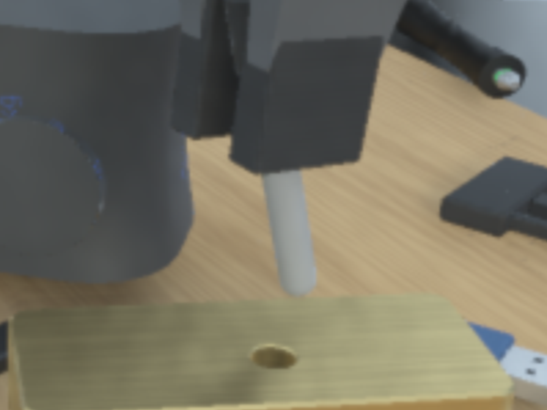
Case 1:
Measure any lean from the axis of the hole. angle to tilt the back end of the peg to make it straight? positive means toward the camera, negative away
-9°

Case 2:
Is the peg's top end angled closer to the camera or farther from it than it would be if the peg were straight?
It's angled closer to the camera.

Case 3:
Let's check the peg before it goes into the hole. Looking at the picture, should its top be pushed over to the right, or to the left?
Right

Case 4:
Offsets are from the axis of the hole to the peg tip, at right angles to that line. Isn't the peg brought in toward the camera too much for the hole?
No

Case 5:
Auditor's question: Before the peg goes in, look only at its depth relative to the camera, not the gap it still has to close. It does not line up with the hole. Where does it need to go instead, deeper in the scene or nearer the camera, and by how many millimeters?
Nearer the camera, 10.9 mm

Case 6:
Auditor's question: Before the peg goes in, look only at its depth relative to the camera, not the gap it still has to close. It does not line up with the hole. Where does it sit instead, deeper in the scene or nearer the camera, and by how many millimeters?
Deeper in the scene, 10.9 mm

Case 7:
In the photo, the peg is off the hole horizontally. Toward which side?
The right side

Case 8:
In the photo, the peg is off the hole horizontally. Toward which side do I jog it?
The left side
